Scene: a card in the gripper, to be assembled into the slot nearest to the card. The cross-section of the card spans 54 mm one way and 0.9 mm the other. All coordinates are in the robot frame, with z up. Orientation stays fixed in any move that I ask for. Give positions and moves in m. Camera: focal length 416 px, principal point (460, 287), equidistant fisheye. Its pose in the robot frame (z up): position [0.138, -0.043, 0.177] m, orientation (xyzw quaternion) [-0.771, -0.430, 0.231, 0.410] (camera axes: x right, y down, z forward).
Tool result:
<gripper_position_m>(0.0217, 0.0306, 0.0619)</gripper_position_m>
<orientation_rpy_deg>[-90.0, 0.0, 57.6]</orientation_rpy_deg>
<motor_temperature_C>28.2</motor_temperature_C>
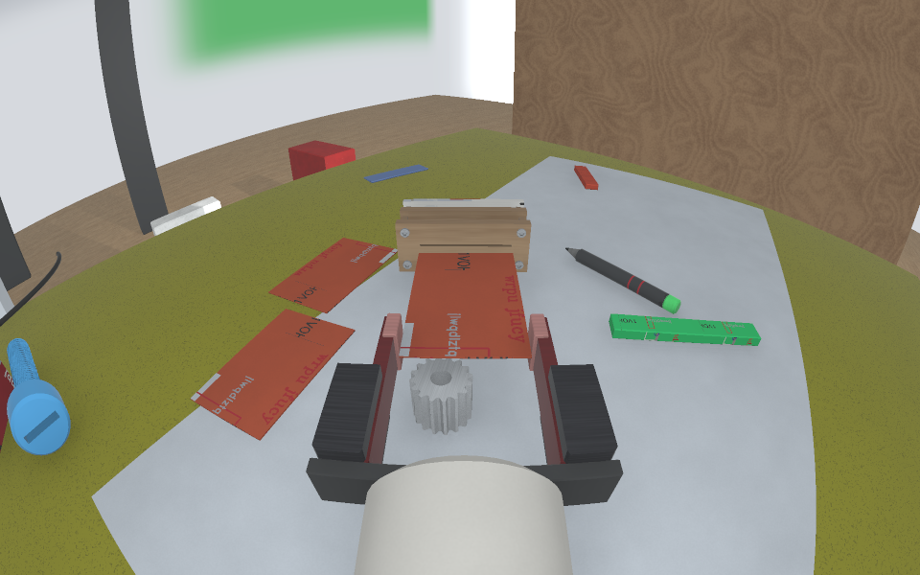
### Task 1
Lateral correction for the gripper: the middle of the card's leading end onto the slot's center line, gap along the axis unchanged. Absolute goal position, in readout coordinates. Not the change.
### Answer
(0.0217, 0.0306, 0.0620)
